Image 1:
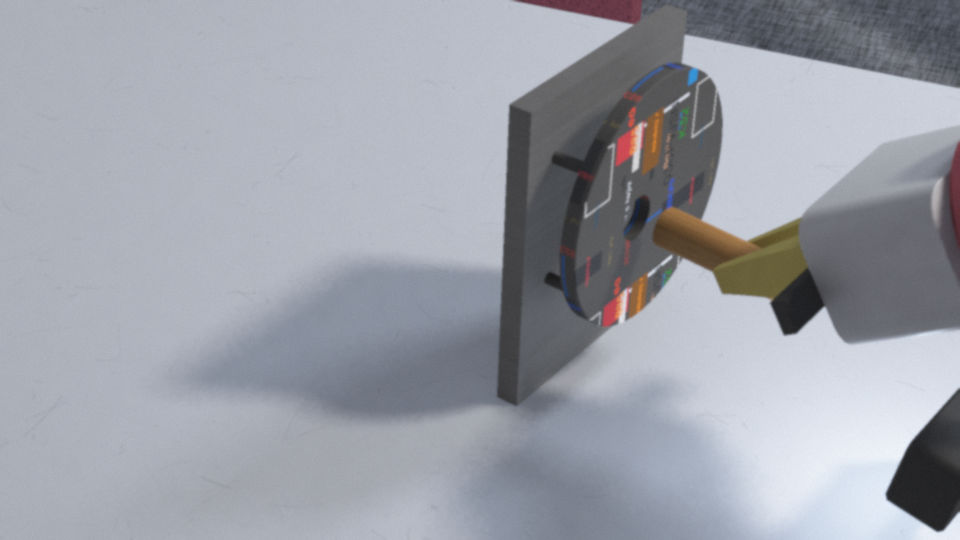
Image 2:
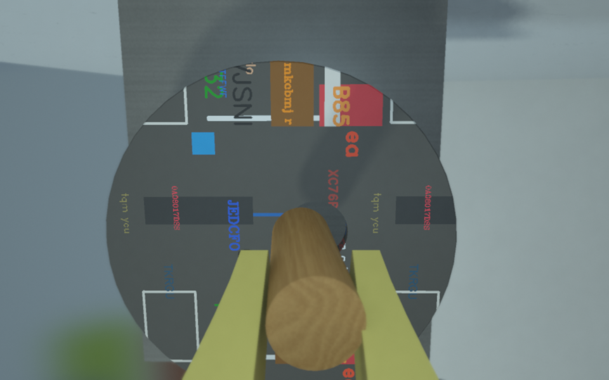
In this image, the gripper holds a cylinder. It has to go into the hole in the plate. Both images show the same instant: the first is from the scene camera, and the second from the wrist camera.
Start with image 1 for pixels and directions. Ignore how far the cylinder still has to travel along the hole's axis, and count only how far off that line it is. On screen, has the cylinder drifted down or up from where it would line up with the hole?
Up
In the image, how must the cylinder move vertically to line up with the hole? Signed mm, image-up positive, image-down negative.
-1.1 mm
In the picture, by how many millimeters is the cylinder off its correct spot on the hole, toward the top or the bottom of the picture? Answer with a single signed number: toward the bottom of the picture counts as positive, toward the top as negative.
-1.1 mm
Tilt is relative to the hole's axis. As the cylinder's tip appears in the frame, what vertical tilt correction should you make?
Tip tilted down
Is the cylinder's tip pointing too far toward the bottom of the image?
No
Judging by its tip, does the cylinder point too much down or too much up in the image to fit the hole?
up
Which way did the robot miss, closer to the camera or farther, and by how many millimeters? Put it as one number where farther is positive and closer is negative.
+4.5 mm
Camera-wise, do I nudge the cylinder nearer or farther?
nearer
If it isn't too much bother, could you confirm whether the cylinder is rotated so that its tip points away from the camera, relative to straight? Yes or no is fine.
Yes
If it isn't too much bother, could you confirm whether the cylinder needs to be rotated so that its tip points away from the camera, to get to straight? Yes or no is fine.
No
